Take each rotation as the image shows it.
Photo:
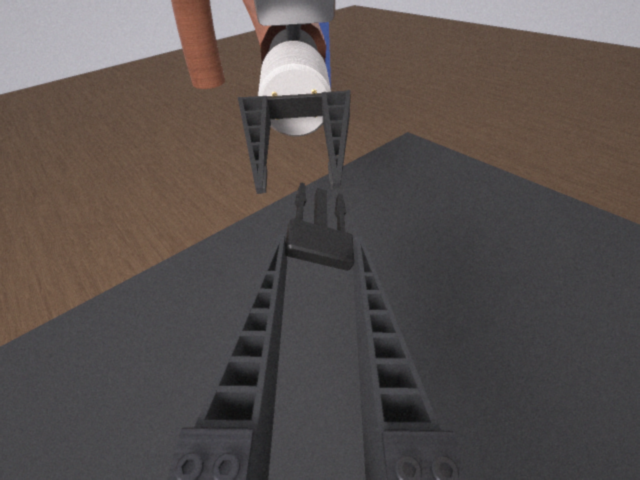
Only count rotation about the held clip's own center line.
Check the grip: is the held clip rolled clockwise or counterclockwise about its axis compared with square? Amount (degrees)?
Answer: clockwise, 19 degrees

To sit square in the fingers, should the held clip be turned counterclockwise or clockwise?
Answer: counterclockwise
